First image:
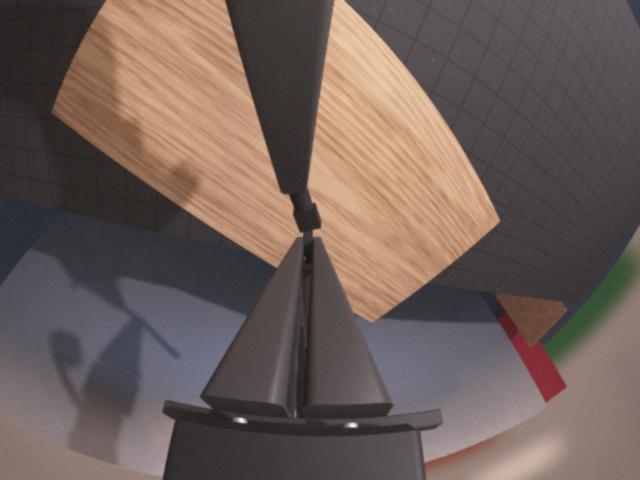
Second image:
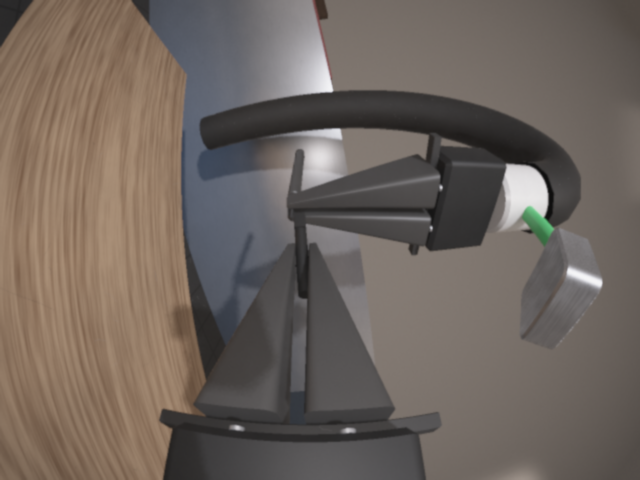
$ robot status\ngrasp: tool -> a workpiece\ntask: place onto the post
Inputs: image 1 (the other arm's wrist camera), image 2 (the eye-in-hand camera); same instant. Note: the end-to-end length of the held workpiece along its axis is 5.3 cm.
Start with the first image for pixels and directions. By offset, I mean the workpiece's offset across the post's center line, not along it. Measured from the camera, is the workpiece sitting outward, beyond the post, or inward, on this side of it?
Inward
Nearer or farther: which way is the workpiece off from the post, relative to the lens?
Nearer
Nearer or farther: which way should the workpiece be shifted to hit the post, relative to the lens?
Farther
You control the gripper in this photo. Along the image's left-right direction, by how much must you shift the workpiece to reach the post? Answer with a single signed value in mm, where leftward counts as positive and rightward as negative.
+1.7 mm
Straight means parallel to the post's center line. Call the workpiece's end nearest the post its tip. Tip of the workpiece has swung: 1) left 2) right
2
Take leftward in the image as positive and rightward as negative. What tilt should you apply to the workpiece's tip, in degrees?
15°
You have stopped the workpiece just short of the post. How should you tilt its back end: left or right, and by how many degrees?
Right, 15°
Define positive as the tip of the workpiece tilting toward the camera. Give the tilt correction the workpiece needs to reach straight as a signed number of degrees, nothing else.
4
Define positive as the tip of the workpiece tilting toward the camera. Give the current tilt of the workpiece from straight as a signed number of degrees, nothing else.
-4
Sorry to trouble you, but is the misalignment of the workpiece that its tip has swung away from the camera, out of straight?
Yes
